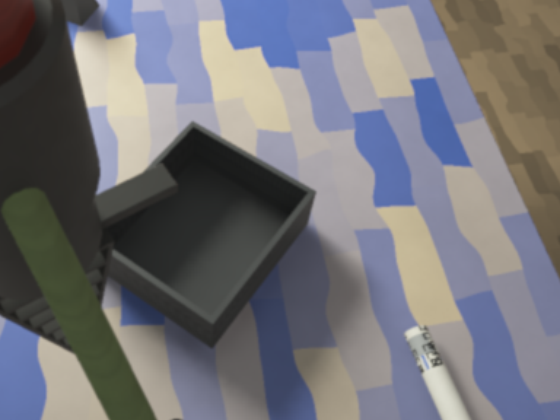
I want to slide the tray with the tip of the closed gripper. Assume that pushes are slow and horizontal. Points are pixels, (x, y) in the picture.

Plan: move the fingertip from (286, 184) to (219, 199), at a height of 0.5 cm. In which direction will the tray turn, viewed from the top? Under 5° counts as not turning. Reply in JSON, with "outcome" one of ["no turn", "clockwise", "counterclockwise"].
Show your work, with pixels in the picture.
In the picture, it goes mostly left.
The center of mass is at (201, 233). Projected to the push's height, it's at (201, 240).
The push's line passes above the center of mass.
Pushing left, above the center of mass, turns it counterclockwise.
Answer: {"outcome": "counterclockwise"}
